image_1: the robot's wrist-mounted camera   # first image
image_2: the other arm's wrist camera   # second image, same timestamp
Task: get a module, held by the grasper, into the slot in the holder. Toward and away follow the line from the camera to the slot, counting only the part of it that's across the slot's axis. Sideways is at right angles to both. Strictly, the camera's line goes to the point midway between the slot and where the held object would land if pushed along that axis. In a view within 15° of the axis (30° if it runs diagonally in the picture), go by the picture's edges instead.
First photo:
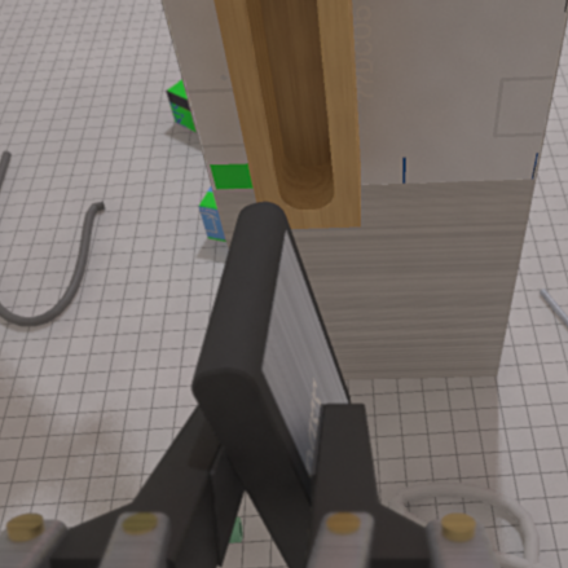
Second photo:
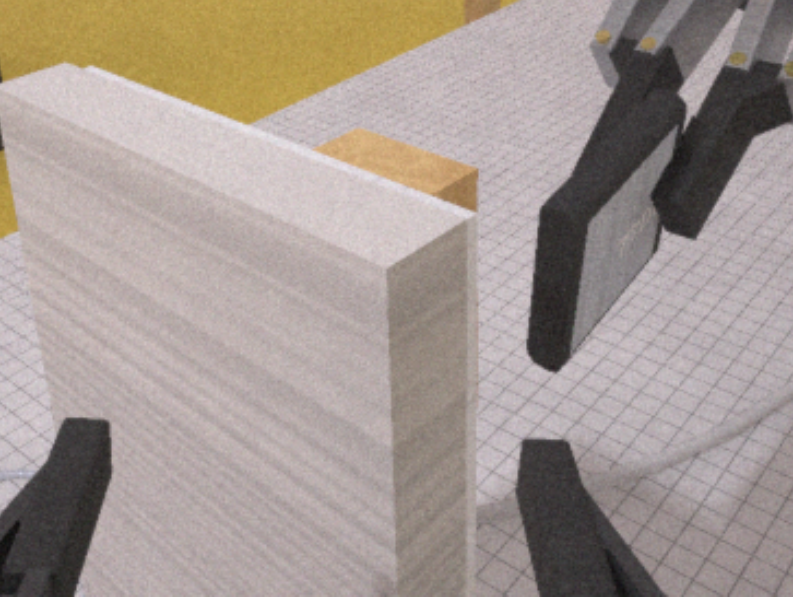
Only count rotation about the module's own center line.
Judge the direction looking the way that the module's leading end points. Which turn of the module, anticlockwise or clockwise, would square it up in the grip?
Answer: Clockwise

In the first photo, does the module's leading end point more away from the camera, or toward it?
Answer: Away
